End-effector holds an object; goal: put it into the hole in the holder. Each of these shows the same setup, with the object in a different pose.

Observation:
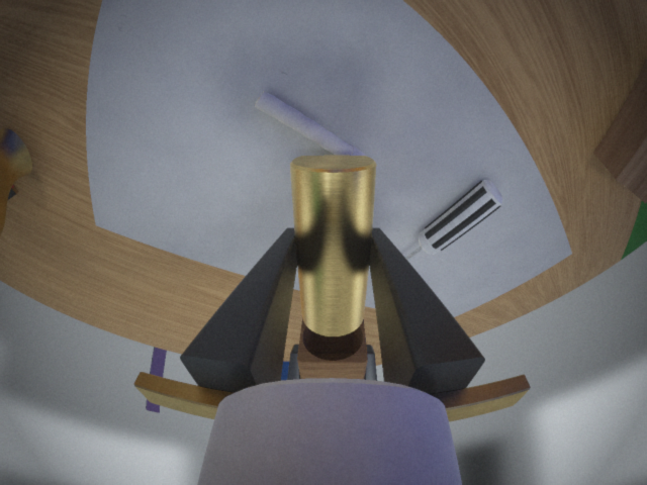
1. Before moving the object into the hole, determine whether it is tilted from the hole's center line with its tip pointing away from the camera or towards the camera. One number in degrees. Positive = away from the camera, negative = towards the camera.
0
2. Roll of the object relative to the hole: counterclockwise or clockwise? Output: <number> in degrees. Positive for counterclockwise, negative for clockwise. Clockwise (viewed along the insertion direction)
0
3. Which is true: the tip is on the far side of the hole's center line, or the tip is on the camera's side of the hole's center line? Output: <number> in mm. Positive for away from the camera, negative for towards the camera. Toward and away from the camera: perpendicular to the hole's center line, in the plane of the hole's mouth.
0.0
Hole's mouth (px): (332, 336)
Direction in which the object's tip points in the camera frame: [0.02, 0.87, 0.50]
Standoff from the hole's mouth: 21.2 mm

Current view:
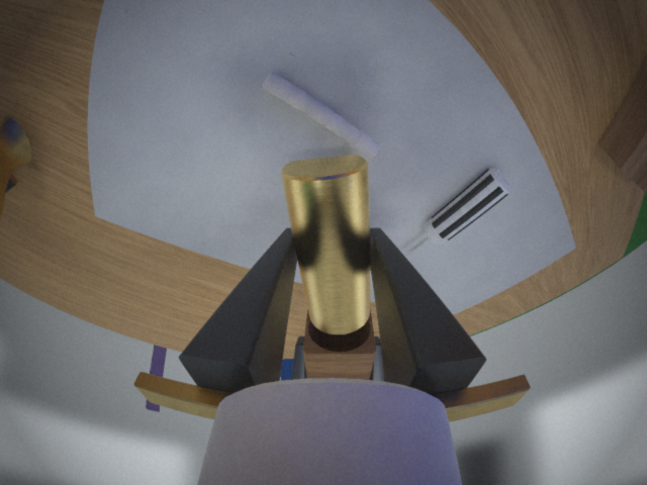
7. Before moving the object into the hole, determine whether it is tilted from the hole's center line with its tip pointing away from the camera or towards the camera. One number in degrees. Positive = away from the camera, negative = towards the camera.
+4
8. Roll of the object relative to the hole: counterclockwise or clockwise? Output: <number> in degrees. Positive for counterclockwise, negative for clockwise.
0
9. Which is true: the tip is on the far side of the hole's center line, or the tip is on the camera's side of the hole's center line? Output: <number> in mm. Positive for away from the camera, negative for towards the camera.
+2.5
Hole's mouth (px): (339, 326)
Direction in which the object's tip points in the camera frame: [0.11, 0.83, 0.55]
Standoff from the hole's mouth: 11.8 mm

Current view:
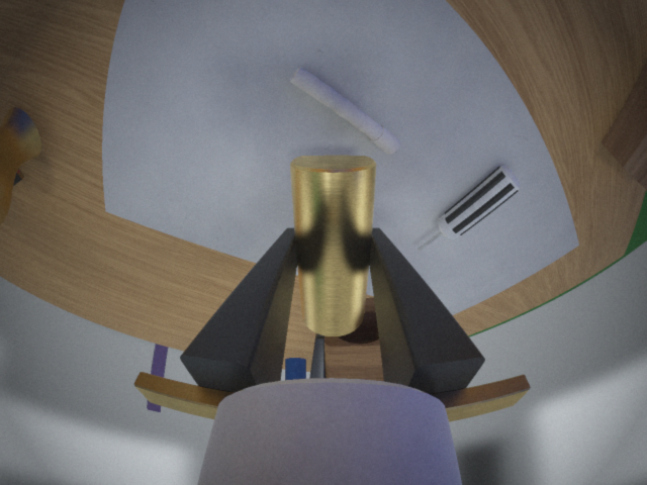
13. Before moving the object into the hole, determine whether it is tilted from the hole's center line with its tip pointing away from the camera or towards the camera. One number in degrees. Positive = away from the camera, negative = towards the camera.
0
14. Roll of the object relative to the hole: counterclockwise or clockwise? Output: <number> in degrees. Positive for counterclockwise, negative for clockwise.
0
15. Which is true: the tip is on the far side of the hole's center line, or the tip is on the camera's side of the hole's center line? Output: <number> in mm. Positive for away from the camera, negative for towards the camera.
-5.8
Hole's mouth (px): (359, 319)
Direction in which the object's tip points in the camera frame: [0.02, 0.87, 0.50]
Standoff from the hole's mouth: 10.1 mm

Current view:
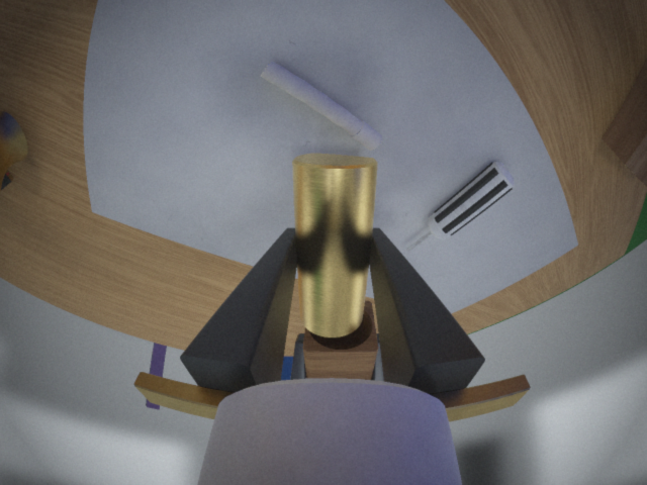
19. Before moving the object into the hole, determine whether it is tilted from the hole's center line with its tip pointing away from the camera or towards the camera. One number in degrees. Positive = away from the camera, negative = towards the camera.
-3
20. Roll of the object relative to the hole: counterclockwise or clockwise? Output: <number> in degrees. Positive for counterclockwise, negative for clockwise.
-22
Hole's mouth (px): (340, 323)
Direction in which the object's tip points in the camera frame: [0.00, 0.88, 0.47]
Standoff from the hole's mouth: 7.7 mm

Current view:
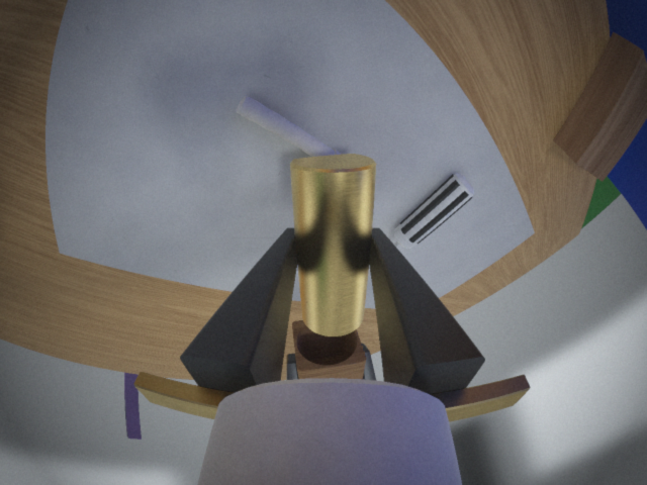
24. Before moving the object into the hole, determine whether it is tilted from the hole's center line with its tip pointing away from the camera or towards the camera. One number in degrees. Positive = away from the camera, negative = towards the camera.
0
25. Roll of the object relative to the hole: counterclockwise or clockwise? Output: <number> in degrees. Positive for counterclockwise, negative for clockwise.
+13
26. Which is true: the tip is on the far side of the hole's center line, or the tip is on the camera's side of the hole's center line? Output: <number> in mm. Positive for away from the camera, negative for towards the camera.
+2.3
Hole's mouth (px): (326, 340)
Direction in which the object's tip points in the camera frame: [0.02, 0.87, 0.50]
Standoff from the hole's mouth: 23.0 mm

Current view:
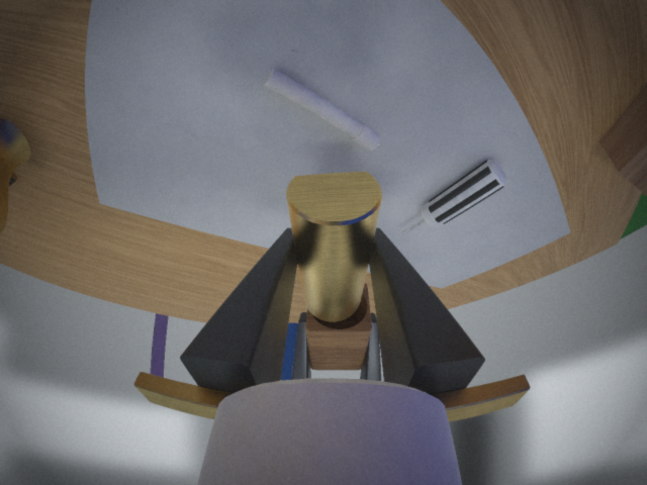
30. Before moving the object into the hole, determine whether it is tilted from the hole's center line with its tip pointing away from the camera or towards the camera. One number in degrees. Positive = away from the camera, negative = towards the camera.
+13
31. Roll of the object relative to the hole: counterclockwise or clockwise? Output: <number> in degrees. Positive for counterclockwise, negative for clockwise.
+7
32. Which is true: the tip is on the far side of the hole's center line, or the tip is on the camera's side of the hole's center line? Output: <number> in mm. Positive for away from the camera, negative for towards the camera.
-1.0
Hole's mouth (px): (338, 305)
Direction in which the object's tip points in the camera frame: [0.02, 0.62, 0.79]
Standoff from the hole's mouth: 10.9 mm
